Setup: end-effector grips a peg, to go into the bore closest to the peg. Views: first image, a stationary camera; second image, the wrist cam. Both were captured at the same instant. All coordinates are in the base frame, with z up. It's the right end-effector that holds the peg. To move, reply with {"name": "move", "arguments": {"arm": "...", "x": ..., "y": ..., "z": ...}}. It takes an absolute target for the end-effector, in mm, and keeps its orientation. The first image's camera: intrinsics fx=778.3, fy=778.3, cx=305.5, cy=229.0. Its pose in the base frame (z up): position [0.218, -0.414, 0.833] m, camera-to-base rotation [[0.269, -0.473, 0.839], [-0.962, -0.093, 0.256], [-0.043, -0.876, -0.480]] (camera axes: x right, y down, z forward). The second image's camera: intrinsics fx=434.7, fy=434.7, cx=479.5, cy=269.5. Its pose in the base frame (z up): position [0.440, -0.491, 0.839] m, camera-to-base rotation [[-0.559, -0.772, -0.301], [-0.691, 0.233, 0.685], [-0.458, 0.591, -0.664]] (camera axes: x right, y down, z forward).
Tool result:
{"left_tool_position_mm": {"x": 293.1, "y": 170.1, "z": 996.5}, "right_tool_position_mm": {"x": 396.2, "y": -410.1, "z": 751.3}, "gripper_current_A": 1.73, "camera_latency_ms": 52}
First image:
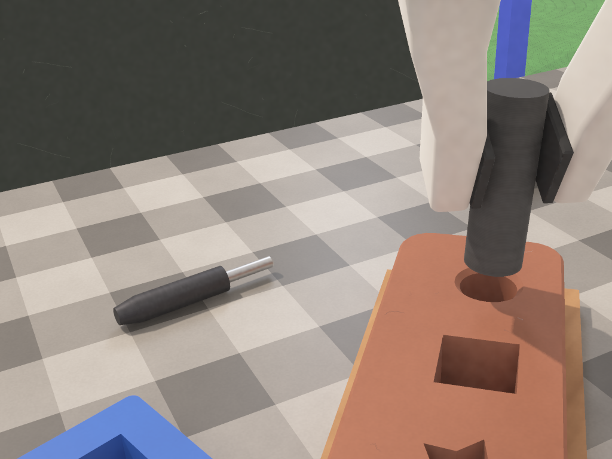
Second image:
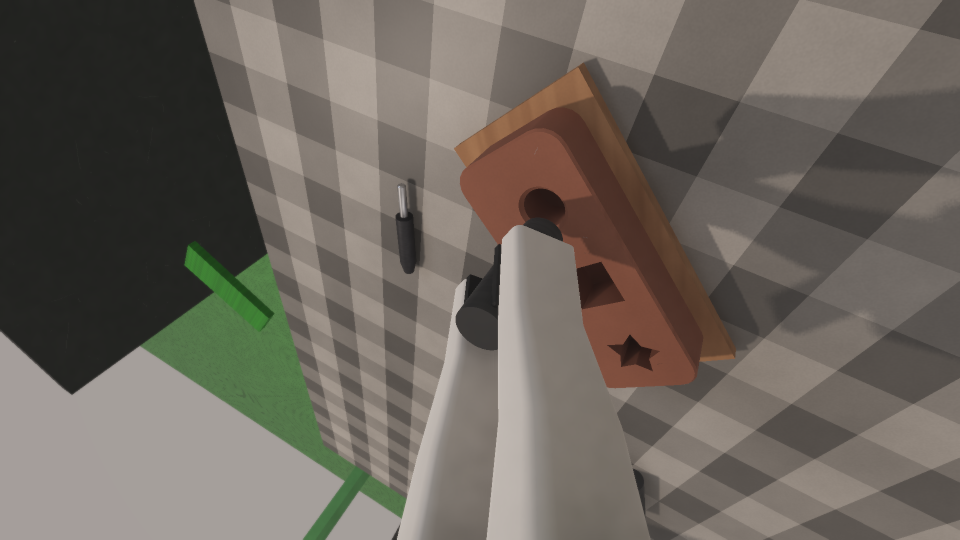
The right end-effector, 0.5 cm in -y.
{"name": "move", "arguments": {"arm": "right", "x": 396.2, "y": -415.1, "z": 751.3}}
